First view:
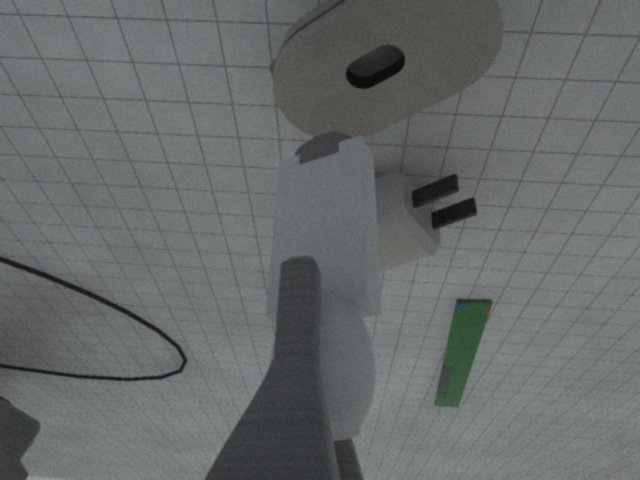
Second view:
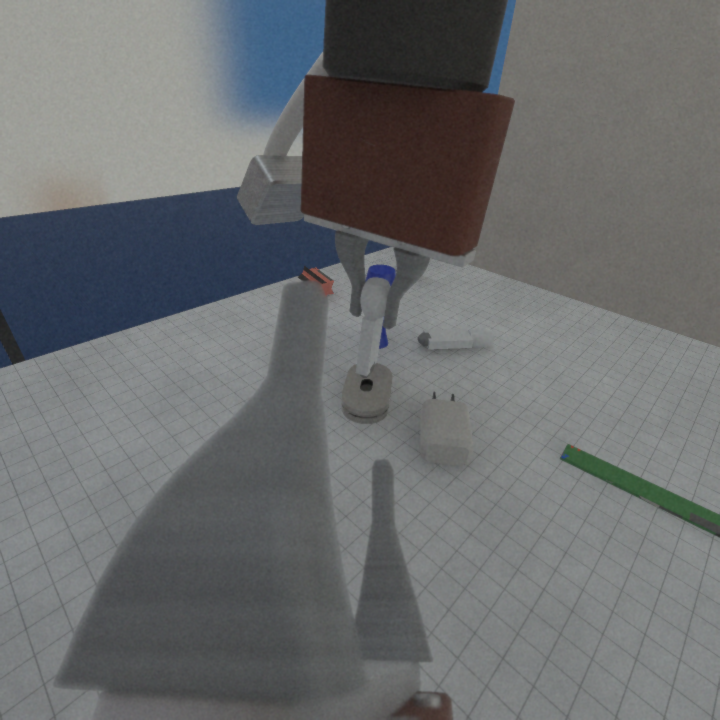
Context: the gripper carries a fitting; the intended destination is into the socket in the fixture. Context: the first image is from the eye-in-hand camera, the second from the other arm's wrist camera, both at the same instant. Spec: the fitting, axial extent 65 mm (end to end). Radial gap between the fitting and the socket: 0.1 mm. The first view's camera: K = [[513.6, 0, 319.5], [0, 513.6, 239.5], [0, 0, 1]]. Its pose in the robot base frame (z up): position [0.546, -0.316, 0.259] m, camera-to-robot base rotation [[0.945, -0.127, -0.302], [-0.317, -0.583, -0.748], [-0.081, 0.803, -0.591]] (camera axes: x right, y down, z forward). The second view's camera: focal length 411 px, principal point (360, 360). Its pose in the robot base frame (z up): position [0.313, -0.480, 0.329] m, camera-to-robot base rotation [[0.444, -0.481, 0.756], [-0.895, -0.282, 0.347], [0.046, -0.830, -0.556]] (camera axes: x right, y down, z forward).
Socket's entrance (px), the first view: (374, 67)
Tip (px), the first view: (326, 139)
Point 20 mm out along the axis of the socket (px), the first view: (373, 123)
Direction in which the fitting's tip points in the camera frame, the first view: [0.02, -0.82, 0.57]
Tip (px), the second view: (365, 375)
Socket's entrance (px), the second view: (366, 385)
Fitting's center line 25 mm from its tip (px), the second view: (369, 342)
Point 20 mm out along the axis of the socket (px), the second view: (368, 361)
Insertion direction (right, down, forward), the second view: [-0.05, 0.83, 0.56]
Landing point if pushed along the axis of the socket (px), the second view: (364, 396)
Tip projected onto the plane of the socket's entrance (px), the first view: (331, 91)
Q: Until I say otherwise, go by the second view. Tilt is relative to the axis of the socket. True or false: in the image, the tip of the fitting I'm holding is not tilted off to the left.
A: False
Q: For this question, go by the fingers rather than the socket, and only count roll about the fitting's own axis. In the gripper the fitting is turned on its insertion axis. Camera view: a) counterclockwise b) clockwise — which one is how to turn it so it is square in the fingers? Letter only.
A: b
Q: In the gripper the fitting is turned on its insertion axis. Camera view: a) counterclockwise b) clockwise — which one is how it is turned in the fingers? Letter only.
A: a
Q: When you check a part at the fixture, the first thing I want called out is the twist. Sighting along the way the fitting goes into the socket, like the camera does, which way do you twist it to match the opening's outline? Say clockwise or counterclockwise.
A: counterclockwise
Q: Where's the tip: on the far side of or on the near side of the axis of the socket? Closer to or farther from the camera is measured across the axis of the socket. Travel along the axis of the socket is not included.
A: Near side
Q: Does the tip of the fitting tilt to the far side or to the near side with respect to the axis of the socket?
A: Near side
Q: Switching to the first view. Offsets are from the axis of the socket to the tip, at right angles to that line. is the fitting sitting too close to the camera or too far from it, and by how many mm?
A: too far from the camera, 7.6 mm
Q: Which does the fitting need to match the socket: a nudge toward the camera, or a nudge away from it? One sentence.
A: It needs a nudge toward the camera.
